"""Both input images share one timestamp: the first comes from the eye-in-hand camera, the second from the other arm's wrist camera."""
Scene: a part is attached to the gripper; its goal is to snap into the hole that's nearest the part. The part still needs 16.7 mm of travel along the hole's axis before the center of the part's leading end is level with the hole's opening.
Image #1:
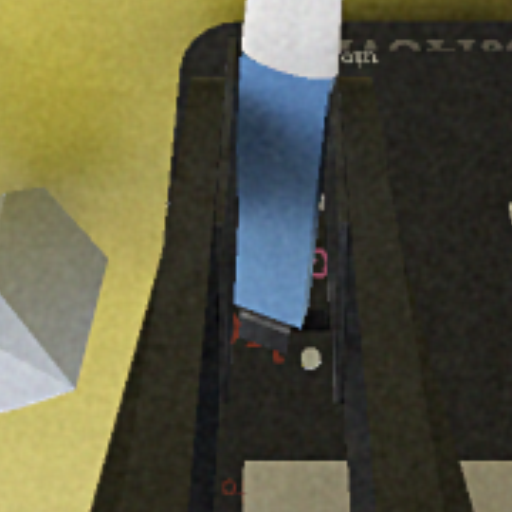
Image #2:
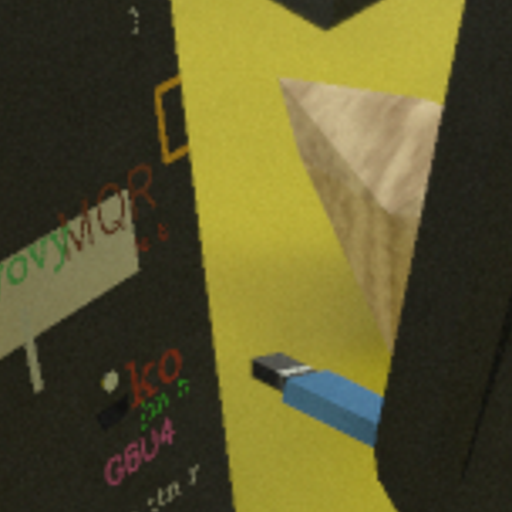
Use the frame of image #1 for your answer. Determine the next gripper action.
Swing the part's tail end 3 degrees left and 7 degrees to the near side, pivoting on its tip. Roll it 19 degrees counterclockwise, as seen from its tail end. Shift the part 4.3 mm right and 8.4 mm to the far side. Then push it straight in.
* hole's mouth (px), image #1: [309, 319]
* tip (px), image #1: [266, 336]
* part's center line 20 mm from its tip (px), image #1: [277, 198]
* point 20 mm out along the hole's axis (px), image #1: [313, 228]
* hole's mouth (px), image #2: [113, 414]
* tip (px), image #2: [262, 364]
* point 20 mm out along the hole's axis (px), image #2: [270, 468]
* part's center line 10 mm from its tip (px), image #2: [343, 404]
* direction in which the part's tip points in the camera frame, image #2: [-0.81, -0.44, 0.40]
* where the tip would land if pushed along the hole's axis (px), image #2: [130, 322]
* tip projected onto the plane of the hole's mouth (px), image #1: [268, 405]
